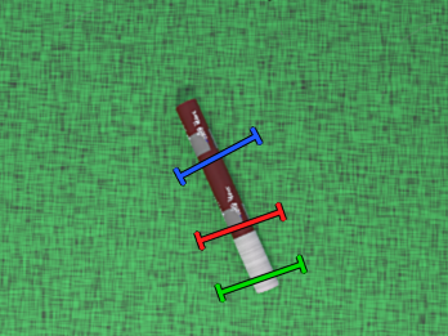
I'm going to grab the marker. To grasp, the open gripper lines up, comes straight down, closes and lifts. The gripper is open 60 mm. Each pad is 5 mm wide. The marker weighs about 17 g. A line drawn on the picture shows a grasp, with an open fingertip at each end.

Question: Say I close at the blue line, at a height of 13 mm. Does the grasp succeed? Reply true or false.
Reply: false
